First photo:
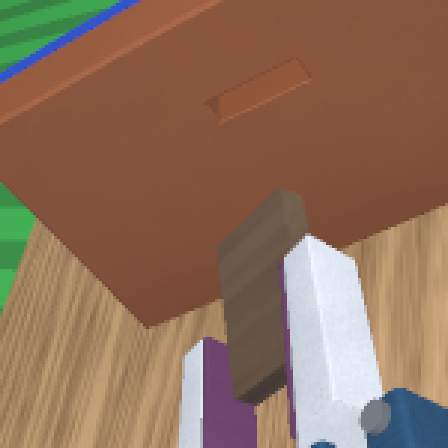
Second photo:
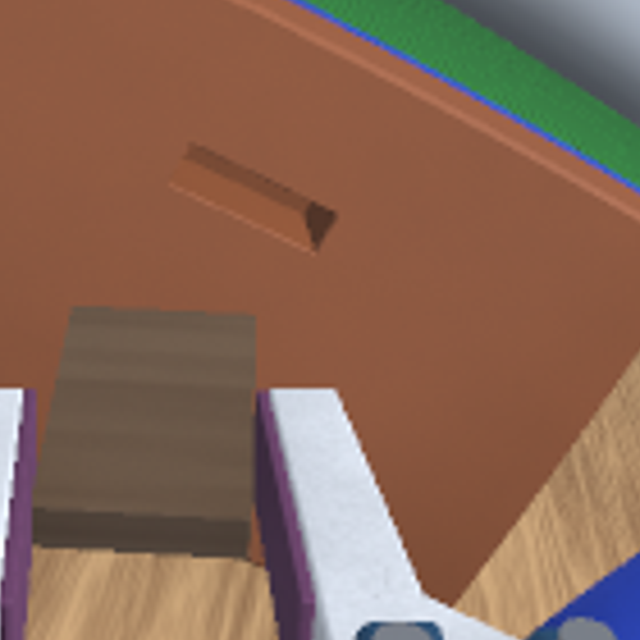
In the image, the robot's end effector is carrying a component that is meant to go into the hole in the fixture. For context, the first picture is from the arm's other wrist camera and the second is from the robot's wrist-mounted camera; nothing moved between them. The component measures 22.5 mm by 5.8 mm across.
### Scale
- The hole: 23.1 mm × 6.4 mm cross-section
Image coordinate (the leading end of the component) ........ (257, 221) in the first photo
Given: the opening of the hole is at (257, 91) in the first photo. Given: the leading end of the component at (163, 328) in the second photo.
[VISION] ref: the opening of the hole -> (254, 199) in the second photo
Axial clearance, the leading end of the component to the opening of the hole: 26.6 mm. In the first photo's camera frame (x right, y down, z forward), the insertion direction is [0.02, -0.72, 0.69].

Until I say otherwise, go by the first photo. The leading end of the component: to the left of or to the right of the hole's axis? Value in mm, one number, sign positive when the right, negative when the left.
-2.6
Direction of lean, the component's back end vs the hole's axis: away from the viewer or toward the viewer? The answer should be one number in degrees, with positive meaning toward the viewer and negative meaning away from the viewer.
-8.6
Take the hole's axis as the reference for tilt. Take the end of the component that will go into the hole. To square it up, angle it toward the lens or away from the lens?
Away from the lens
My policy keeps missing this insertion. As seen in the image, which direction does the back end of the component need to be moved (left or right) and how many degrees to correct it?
Left, 3.4 degrees
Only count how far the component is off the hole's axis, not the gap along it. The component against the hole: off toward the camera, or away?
away
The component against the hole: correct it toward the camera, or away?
toward the camera
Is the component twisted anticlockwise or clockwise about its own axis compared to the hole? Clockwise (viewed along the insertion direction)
Anticlockwise
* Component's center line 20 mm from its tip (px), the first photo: (269, 300)
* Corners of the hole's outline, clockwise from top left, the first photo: (205, 103), (296, 58), (310, 79), (220, 122)
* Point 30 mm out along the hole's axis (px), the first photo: (266, 177)
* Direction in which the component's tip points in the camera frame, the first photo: [-0.06, -0.81, 0.58]
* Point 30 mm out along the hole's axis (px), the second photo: (274, 287)
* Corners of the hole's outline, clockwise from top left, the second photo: (190, 144), (337, 215), (314, 252), (169, 183)
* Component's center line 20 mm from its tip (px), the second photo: (152, 428)
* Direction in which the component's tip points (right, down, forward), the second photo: [0.09, -0.64, 0.77]
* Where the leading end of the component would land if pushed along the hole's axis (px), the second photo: (159, 246)
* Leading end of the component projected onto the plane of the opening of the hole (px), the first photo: (251, 143)
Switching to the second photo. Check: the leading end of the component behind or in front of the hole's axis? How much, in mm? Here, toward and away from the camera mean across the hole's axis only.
5.3 mm behind
